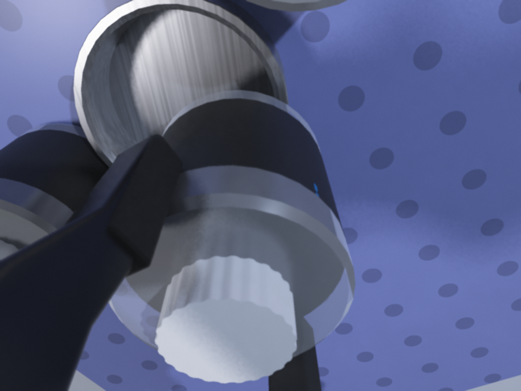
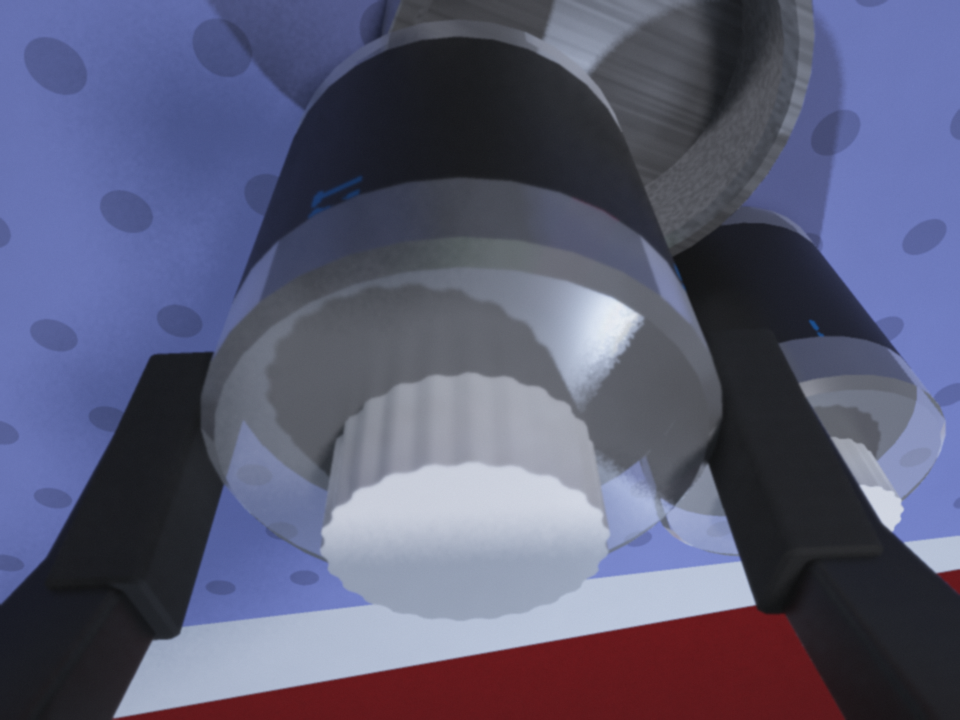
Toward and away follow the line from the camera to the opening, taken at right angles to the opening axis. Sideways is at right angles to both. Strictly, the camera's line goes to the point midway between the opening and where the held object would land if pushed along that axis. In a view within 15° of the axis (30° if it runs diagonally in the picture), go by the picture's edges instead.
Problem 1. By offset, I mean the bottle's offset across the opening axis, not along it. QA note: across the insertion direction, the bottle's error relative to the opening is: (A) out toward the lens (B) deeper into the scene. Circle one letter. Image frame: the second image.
B
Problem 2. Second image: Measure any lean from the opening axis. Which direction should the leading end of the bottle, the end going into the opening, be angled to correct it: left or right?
left
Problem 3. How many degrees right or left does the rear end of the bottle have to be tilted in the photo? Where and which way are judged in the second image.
3° right.
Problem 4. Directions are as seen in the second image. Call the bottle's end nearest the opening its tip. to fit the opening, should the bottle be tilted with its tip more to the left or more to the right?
left
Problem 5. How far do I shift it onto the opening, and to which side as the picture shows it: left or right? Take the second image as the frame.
29 mm to the right
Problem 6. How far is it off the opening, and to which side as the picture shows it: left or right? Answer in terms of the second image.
29 mm to the left
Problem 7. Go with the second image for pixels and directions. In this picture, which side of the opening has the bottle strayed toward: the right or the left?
It has strayed toward the left.
